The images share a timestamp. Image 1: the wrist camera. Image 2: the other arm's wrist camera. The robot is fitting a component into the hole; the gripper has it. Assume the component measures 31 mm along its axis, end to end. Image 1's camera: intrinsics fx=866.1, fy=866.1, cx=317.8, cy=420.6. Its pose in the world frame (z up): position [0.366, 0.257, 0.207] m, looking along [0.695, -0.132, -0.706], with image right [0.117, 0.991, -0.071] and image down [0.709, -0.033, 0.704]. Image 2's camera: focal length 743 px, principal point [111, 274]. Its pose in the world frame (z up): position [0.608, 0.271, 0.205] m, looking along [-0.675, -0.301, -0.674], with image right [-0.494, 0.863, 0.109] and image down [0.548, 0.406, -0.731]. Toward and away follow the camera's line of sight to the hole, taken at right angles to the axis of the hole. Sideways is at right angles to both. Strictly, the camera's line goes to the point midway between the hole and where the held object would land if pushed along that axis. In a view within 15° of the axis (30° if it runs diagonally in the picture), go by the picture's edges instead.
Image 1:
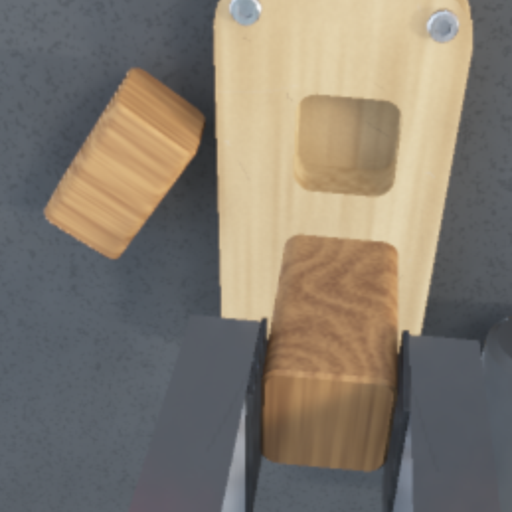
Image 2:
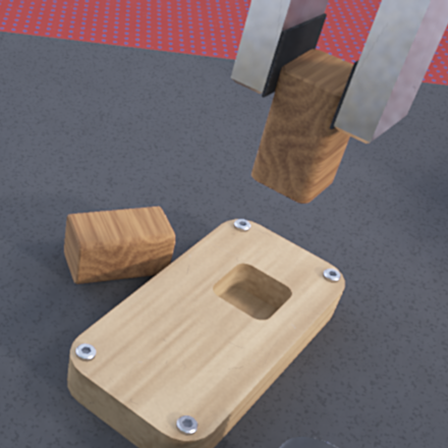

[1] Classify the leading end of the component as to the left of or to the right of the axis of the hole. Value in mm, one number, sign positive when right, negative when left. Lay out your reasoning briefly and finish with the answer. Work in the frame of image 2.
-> Tip at [291, 179], hole at [252, 290]
Gap along the axis ≈ 41.2 mm
Pushed straight in, it lands at [253, 293]
Its miss has a component of 1.8 px right
Scale that way ≈ 3.45 px/mm
Offset = 1.8 / 3.45 = 0.5 mm
Answer: +0.5
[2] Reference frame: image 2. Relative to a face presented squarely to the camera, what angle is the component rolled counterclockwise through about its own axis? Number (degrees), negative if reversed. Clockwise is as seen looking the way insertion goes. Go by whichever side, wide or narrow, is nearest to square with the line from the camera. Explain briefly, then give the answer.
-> Across its tip, its midline runs from [265, 165] to [318, 192]
Square to the camera, that would run from [261, 170] to [321, 188]
So it's rolled about 19° clockwise
Answer: -19
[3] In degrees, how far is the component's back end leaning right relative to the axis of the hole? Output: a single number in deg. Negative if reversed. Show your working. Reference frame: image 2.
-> Tip at [291, 179]
30 mm back along its center line: [327, 72]
If it were straight, that would be at [327, 72]
The difference has a component of 0.3 px right
At about 4.44 px/mm, that's 0.3 / 4.44 = 0.1 mm
Its back end leans asin(0.1 / 30) = 0° that way
Answer: 0
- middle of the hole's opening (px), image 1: [346, 147]
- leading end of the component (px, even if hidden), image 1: [338, 283]
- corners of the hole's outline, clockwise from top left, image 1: [296, 92], [405, 101], [392, 198], [292, 189]
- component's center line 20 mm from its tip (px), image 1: [330, 370]
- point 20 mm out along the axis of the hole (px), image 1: [340, 204]
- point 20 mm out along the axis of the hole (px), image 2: [269, 239]
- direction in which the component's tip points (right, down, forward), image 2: [-0.11, 0.73, 0.67]
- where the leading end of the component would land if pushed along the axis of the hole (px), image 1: [350, 152]
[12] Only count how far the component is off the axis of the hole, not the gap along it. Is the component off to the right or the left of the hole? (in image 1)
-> It's off to the right.
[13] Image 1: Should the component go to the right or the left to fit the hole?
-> It should go to the left.
